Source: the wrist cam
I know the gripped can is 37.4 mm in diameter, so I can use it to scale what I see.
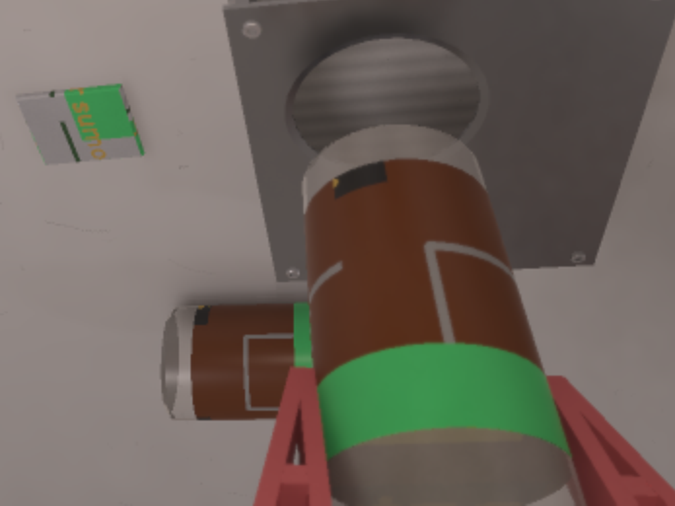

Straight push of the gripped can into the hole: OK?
Yes. It's lined up and straight, so slide it straight in.
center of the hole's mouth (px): (385, 111)
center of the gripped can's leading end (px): (388, 177)
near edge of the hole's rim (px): (372, 42)
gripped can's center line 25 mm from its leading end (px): (407, 283)
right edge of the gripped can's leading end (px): (467, 166)
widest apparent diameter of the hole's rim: 188 px
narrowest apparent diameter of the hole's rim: 129 px
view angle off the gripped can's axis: 52 degrees
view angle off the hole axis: 46 degrees
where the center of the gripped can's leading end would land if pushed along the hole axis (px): (377, 115)
